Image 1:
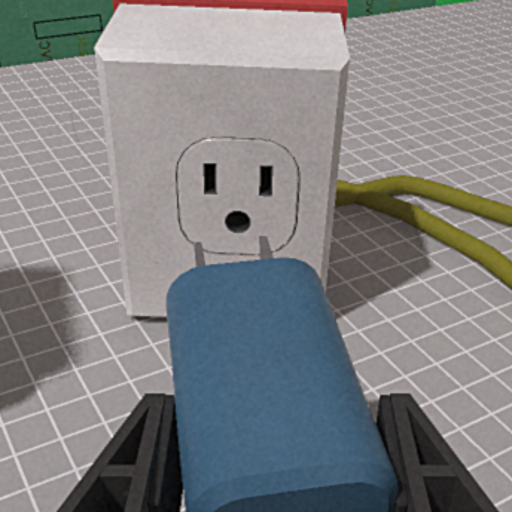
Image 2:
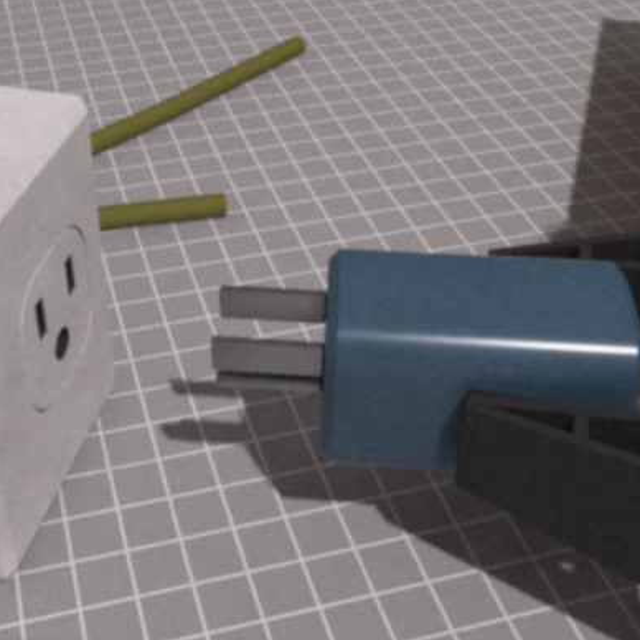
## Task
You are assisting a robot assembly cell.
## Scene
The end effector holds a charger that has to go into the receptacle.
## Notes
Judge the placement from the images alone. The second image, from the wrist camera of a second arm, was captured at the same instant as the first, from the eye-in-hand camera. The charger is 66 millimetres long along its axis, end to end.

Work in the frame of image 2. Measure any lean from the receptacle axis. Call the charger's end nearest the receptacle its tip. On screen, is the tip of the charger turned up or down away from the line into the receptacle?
down

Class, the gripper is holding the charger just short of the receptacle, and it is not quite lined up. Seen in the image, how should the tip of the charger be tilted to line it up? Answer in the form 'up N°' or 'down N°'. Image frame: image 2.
up 7°

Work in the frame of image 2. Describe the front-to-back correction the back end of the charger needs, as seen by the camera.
Leaning toward the camera

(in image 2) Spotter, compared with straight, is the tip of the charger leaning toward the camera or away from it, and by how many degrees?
Toward the camera, 7°
